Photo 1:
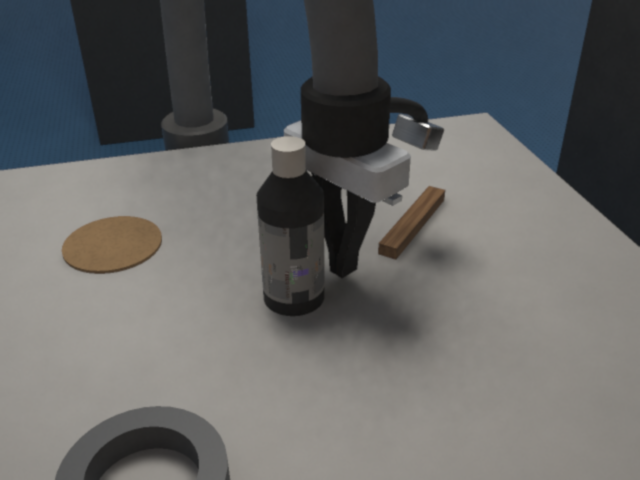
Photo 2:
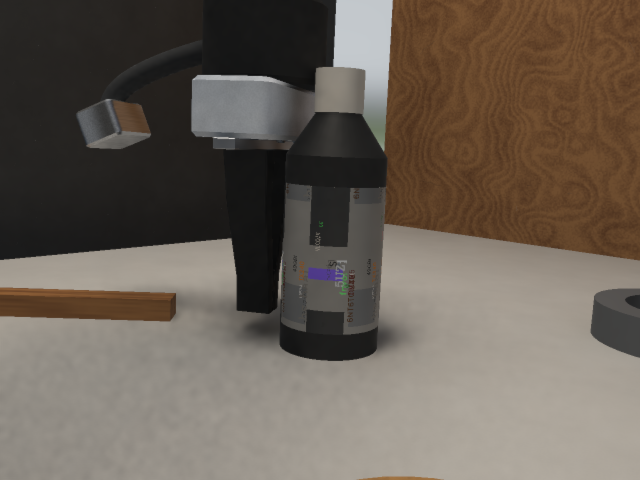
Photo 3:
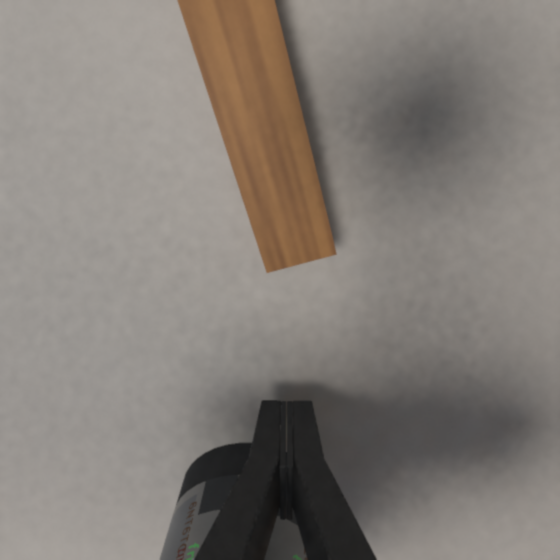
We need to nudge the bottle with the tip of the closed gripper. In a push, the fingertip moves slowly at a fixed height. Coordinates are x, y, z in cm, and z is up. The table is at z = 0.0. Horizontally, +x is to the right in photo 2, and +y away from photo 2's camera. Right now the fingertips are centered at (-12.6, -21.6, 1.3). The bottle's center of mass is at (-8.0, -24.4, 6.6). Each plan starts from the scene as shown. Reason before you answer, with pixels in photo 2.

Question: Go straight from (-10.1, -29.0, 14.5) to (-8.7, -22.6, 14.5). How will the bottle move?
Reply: Center of mass: (333, 234)
Path: (299, 88) to (326, 98)
The push is 14.5 cm up, and the edge of the base is 2.9 cm past the center of mass.
Tipping takes table friction over about 0.2, and most tables have more.
Answer: It starts to tip over.

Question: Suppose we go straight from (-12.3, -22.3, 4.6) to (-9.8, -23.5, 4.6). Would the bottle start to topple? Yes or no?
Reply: Center of mass: (333, 234)
Path: (262, 260) to (301, 265)
The push is 4.6 cm up, and the edge of the base is 2.9 cm past the center of mass.
Tipping takes table friction over about 0.6, and most tables have less.
Answer: No

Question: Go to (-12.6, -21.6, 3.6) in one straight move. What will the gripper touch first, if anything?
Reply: Path of the gripper's tip: (257, 309) to (258, 273)
Height above the table: 1.3 cm to 3.6 cm
Nothing is in the way.
Answer: Nothing

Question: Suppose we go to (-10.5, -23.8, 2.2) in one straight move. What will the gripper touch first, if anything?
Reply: Path of the gripper's tip: (257, 309) to (287, 304)
Height above the table: 1.3 cm to 2.2 cm
After 0.3 cm, the body of the gripper hits the bottle at (318, 77).
Answer: The bottle
